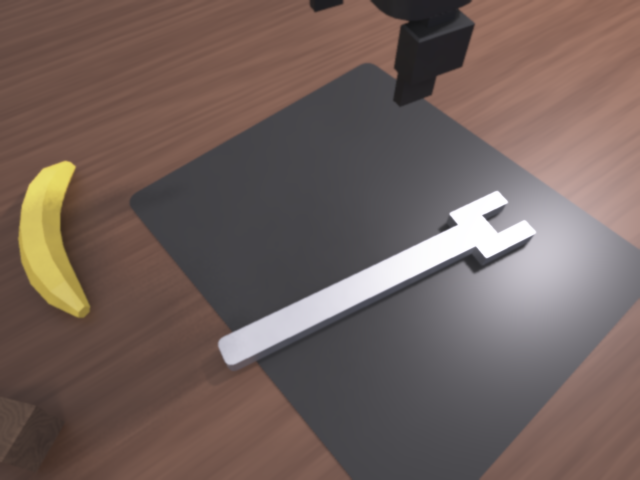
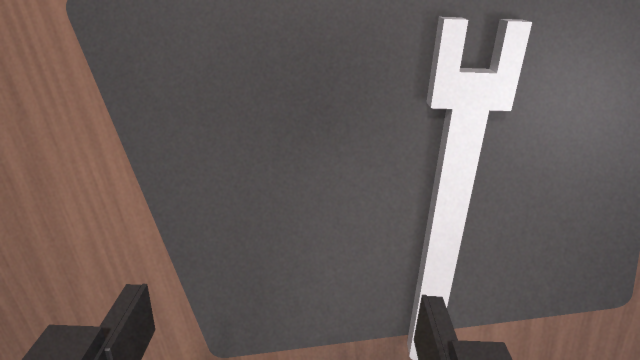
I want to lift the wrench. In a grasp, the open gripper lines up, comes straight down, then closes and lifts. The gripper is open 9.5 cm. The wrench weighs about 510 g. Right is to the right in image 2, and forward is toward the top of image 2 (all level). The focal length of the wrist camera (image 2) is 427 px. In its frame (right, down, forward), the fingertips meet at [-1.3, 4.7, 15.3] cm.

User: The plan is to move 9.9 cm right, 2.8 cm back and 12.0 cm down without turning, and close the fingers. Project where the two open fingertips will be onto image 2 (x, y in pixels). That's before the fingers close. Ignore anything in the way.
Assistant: [383, 209] and [532, 215]

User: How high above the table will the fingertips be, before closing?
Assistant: 0.6 cm

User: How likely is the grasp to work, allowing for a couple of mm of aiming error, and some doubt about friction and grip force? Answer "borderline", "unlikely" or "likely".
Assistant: likely
